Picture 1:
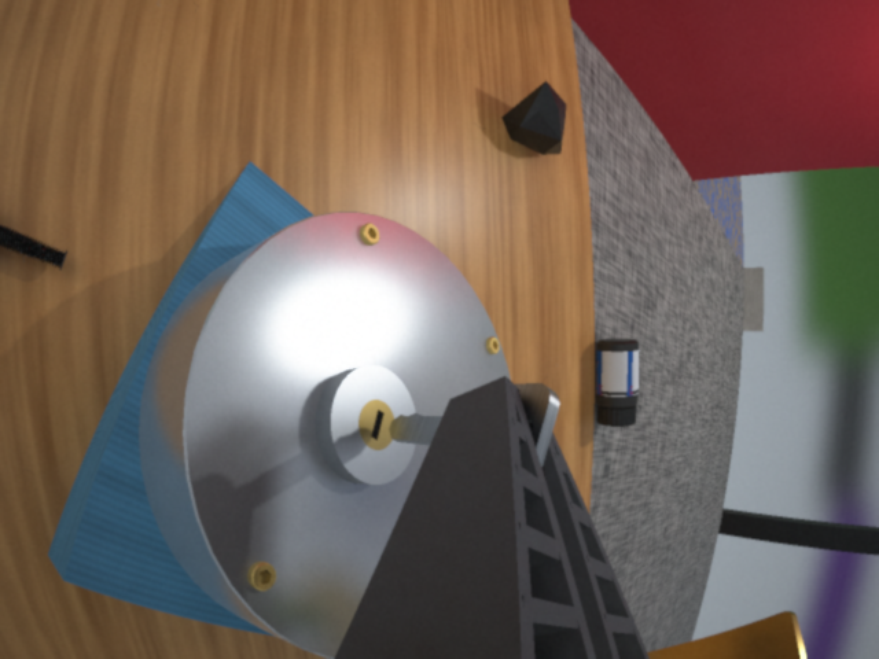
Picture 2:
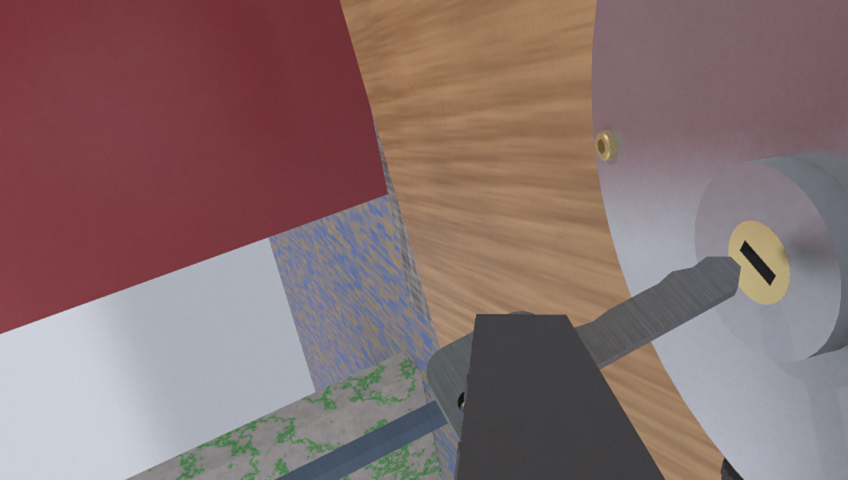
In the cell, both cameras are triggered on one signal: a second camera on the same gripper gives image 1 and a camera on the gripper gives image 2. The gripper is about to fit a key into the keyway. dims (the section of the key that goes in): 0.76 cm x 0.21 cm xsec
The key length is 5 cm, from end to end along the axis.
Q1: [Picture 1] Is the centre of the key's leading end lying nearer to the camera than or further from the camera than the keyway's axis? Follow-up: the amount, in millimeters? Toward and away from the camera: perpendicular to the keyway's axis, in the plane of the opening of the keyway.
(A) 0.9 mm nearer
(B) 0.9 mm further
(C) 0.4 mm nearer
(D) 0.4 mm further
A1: B
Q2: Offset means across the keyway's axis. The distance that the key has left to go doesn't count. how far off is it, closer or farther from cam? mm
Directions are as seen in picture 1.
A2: farther, 0.9 mm
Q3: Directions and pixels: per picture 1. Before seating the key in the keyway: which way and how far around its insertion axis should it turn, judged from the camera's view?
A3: counterclockwise 2°
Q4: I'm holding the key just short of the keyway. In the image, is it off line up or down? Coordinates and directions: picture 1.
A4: down
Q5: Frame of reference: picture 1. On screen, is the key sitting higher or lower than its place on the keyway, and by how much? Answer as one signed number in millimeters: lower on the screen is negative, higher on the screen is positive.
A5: -0.7 mm
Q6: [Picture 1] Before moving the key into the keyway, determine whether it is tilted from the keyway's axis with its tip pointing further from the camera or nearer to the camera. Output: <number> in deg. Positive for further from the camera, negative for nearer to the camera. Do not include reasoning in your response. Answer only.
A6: 13
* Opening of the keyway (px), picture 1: (377, 424)
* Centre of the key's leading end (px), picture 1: (393, 426)
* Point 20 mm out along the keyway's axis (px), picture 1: (436, 420)
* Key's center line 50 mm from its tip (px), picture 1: (544, 433)
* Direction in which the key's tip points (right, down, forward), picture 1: [-0.62, 0.12, 0.77]
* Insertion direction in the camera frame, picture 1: [-0.78, 0.18, 0.60]
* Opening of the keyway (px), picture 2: (757, 262)
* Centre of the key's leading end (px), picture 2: (734, 265)
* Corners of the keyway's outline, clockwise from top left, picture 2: (745, 239), (776, 275), (770, 286), (739, 250)
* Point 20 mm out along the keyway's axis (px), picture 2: (645, 289)
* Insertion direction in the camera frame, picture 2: [0.96, -0.20, 0.22]
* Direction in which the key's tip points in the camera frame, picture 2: [0.88, -0.42, 0.19]
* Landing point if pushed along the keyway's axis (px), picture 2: (761, 259)
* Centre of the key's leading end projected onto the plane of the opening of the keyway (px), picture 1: (380, 427)
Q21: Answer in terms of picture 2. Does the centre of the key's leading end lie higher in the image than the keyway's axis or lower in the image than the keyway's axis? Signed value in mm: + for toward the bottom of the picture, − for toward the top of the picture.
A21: -0.4
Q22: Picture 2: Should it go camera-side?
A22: No.
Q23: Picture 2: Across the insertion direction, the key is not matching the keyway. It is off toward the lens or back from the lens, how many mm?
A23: Toward the lens, 1.1 mm.
